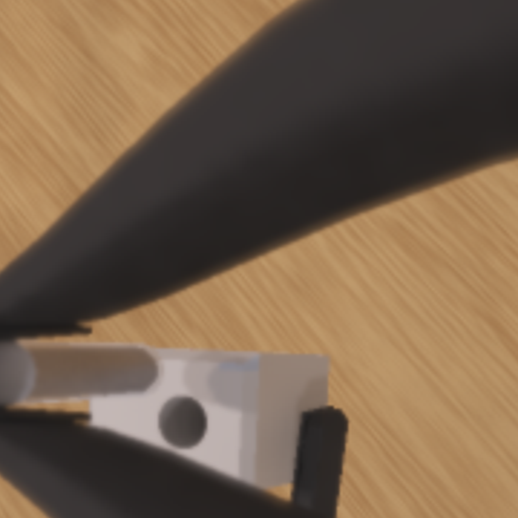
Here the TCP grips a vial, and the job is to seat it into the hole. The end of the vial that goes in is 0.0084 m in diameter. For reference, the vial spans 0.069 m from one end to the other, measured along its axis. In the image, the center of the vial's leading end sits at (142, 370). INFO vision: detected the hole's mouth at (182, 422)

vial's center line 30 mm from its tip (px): (28, 372)
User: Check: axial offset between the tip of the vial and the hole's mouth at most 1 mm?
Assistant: no
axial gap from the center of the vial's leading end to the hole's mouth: 11.7 mm
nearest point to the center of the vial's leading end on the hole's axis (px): (146, 425)
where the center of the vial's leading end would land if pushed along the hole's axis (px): (178, 370)
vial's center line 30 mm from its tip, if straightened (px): (29, 370)
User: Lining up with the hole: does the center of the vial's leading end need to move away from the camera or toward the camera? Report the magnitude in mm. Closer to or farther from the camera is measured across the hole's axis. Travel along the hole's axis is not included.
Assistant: toward, 0.3 mm
